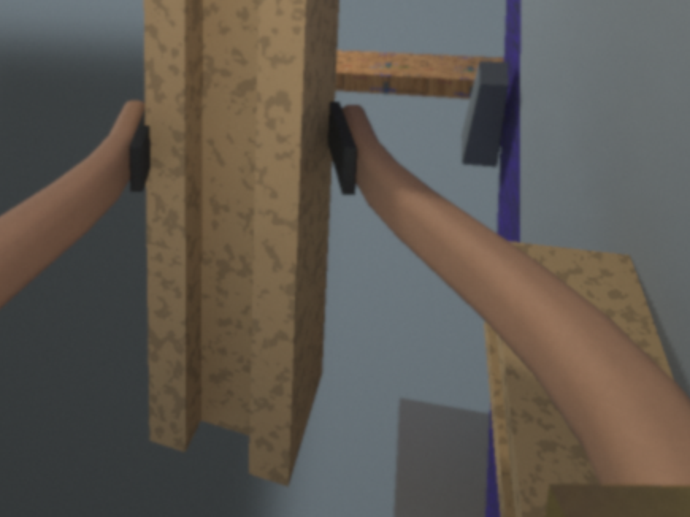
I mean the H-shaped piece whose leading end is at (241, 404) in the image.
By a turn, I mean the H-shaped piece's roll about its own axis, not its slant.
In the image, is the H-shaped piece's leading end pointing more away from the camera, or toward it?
Away
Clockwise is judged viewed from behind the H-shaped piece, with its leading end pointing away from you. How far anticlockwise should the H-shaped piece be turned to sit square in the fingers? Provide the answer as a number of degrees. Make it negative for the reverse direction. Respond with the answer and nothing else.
19
